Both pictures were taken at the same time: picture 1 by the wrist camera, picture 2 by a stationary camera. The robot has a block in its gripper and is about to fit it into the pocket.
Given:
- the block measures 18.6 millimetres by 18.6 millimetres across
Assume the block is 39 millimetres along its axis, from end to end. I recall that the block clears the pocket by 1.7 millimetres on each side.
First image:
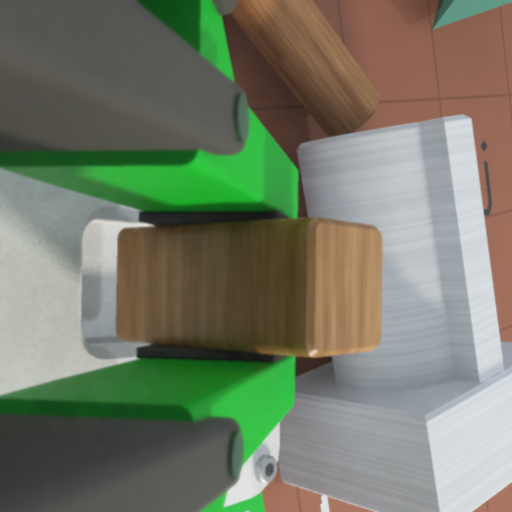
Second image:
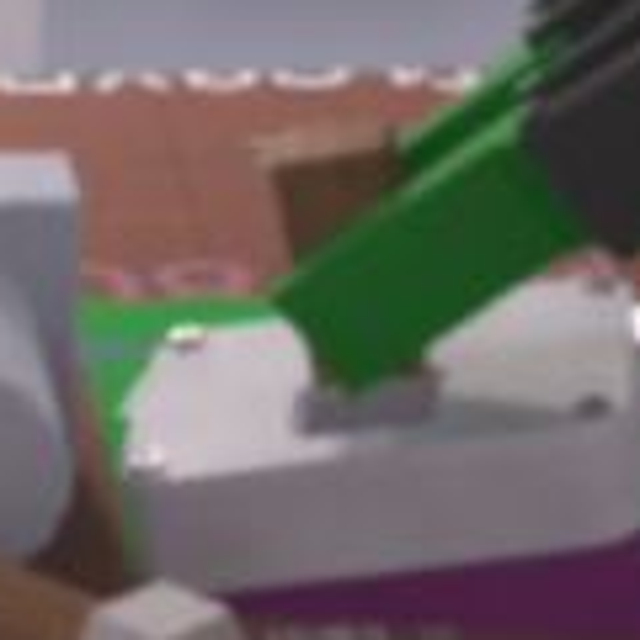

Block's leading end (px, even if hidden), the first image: (157, 285)
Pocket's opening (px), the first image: (140, 283)
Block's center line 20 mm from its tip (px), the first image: (245, 286)
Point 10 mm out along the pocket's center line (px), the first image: (180, 284)
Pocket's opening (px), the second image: (369, 401)
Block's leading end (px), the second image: (373, 364)
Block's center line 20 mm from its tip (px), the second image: (351, 251)
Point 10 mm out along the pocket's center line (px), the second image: (358, 345)
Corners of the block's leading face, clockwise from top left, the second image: (325, 353), (428, 338), (422, 377), (317, 391)
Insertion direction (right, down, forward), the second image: [0.20, 0.91, 0.36]
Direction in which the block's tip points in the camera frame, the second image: [0.20, 0.91, 0.36]
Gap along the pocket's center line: 6.1 mm
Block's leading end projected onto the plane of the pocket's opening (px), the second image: (379, 399)
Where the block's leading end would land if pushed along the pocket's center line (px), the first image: (133, 284)
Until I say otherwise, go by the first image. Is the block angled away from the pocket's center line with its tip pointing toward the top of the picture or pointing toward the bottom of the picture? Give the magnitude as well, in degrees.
0.1° down
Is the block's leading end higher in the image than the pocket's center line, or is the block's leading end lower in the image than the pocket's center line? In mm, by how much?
0.2 mm lower
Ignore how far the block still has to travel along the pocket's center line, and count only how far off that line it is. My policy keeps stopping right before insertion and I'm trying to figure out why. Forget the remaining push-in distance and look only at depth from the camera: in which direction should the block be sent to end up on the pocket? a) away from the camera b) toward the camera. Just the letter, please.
a
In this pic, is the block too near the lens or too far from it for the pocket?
Too near
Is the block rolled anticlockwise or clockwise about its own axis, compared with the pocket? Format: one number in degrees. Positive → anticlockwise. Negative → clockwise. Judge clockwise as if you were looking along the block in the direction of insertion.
0.0
